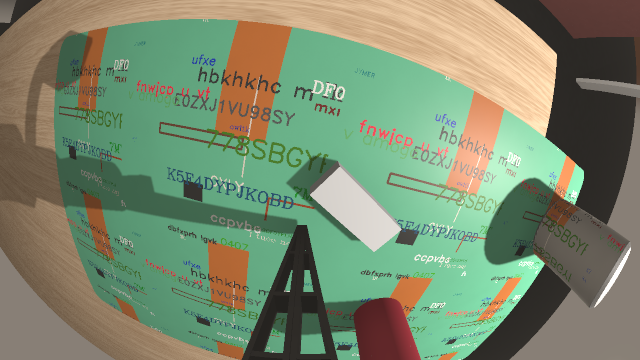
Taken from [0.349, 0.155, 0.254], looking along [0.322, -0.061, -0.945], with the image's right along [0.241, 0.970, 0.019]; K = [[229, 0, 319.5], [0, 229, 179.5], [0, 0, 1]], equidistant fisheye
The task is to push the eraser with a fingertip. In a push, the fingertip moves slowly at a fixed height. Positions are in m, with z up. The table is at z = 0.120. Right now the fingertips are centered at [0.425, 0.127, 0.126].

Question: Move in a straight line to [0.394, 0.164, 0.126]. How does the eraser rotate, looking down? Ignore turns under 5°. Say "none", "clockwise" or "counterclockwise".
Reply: clockwise
